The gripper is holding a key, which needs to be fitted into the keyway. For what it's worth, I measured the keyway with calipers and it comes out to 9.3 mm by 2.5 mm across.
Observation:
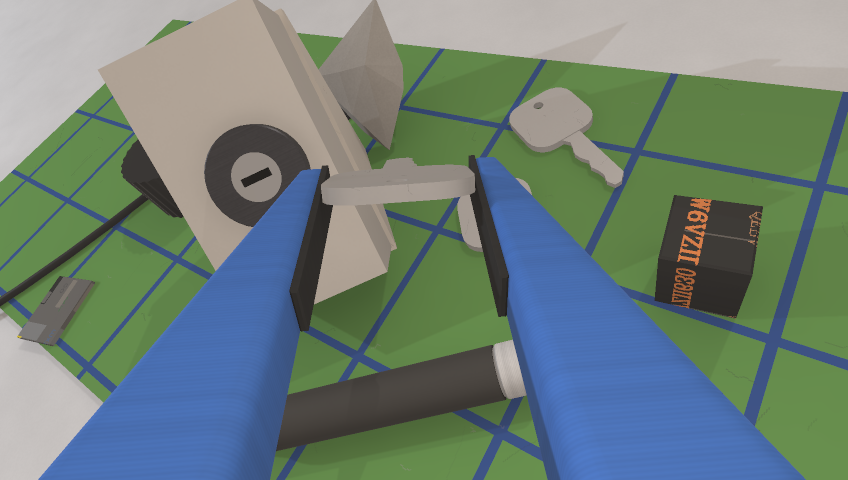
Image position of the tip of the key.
[403, 161]
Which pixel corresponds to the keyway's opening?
[256, 177]
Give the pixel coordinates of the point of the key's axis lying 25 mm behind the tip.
[401, 171]
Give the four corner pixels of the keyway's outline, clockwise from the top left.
[240, 180], [268, 166], [272, 174], [244, 187]
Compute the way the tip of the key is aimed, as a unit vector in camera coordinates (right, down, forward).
[-0.03, -0.24, 0.97]
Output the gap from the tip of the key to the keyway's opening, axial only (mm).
9.9
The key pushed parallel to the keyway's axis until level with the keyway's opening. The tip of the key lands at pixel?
[404, 158]
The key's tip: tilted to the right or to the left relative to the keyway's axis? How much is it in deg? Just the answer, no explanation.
0.0°
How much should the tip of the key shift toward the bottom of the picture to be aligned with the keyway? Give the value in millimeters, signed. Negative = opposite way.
5.5
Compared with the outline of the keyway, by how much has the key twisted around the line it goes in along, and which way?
Clockwise, 20.5°.
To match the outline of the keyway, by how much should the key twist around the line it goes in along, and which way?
Anticlockwise, 20.5°.
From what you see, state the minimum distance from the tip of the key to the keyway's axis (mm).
43.9
